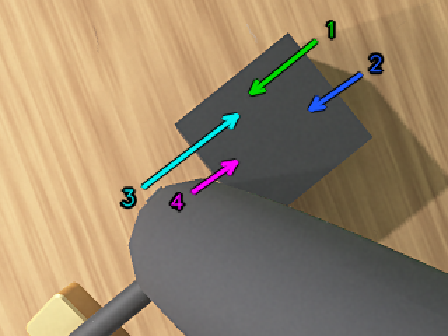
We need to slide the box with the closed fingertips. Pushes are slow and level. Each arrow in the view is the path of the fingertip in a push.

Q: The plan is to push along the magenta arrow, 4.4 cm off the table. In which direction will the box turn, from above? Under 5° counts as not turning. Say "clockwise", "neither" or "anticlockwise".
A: neither
